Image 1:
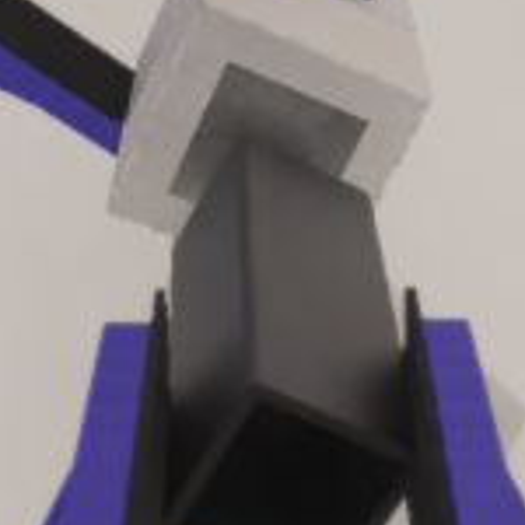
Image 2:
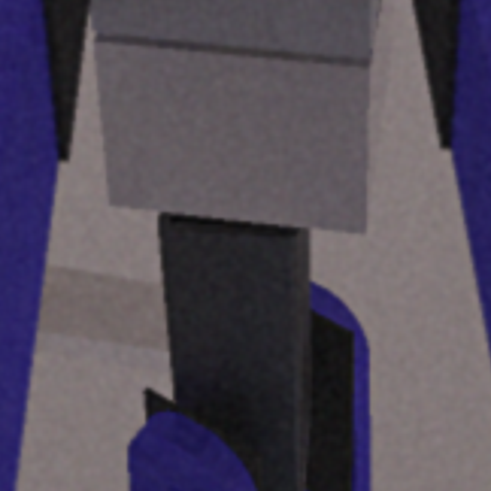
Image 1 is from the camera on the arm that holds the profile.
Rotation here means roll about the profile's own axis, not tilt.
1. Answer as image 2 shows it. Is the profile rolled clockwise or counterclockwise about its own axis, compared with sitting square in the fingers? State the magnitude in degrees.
Counterclockwise, 29°
